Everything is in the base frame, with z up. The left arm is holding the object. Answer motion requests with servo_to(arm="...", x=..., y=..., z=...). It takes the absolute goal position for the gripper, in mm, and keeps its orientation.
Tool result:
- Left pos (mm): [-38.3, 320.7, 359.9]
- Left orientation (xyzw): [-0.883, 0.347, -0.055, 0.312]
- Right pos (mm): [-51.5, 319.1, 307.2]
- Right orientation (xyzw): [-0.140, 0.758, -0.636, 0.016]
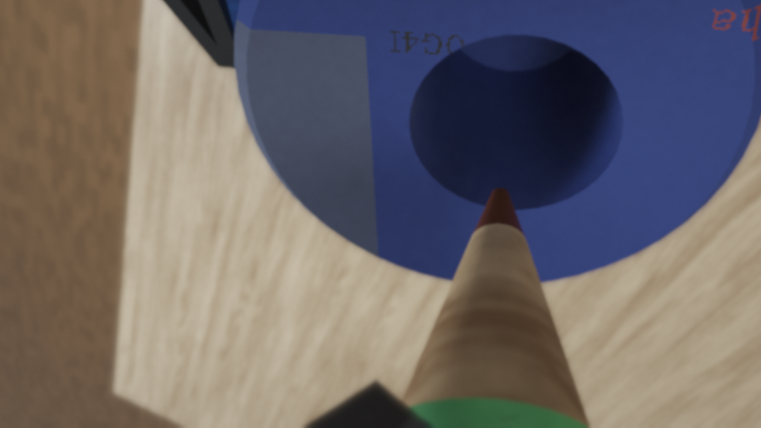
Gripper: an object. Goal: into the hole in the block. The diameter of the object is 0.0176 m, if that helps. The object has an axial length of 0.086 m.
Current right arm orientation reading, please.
[-0.140, 0.758, -0.636, 0.016]
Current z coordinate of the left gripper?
359.9
